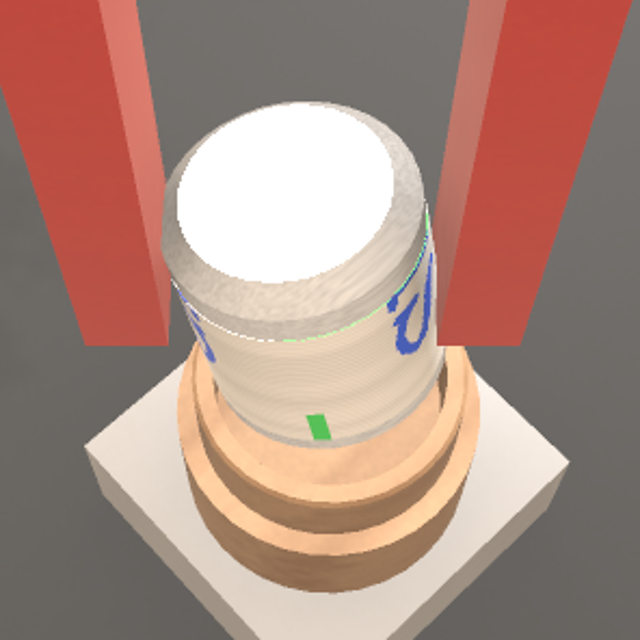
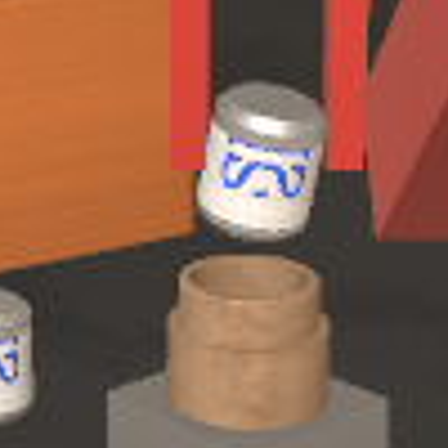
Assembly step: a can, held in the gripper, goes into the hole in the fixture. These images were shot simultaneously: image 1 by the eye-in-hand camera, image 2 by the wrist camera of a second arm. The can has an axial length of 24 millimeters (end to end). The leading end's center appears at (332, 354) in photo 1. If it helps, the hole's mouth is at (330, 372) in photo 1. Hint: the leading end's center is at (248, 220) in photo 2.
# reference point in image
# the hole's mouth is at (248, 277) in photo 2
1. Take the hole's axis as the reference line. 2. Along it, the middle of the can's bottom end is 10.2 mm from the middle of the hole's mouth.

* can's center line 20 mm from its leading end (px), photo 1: (293, 220)
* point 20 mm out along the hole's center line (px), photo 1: (333, 280)
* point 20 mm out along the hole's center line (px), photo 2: (250, 173)
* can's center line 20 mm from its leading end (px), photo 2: (269, 121)
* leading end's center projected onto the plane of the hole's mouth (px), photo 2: (248, 272)
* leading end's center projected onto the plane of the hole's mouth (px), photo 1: (330, 396)
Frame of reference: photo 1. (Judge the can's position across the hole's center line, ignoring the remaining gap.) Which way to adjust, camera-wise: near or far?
Far.
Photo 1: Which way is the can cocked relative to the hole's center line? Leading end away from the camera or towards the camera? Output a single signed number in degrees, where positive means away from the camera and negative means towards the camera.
-7.9
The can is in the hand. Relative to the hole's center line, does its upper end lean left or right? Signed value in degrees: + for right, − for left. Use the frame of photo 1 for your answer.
-9.8
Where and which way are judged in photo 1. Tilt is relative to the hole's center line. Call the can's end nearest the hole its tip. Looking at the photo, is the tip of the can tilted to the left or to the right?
To the right.
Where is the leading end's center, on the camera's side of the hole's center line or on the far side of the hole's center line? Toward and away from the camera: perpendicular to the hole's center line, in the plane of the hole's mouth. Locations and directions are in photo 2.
far side
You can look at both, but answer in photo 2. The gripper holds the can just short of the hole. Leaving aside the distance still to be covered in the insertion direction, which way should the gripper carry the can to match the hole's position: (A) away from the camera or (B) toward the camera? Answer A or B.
B
